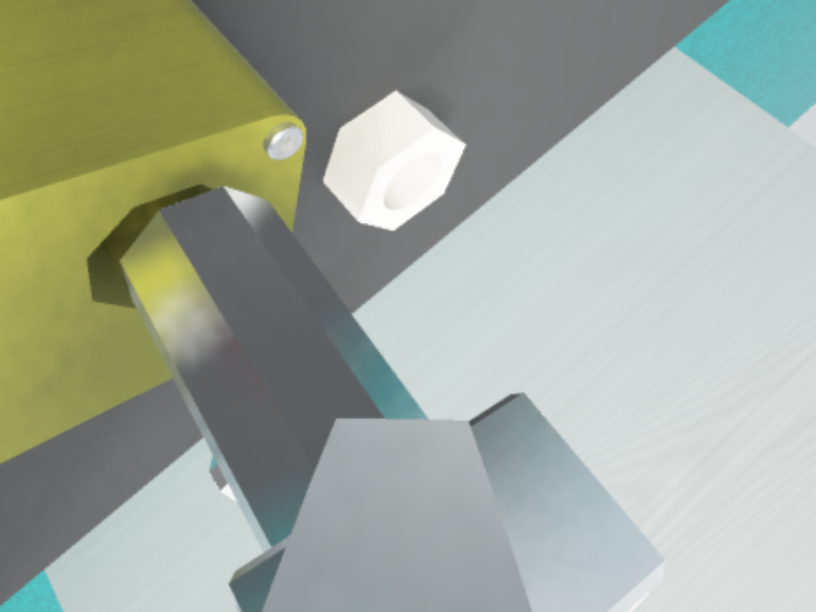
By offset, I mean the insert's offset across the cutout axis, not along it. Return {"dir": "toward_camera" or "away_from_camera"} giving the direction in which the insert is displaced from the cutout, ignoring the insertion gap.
{"dir": "toward_camera"}
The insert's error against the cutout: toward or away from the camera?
Toward
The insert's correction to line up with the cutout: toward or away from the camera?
Away
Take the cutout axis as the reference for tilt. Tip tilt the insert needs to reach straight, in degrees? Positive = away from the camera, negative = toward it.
-4.7°
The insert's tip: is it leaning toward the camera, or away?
away
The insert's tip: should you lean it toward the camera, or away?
toward
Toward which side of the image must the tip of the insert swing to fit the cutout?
Left
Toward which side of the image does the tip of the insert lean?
Right
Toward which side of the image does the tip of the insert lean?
Right
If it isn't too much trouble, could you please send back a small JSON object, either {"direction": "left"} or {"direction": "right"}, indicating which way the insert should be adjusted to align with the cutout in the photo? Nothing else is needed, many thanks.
{"direction": "left"}
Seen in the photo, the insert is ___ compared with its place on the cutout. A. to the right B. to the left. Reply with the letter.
A
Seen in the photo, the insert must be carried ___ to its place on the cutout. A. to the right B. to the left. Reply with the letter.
B
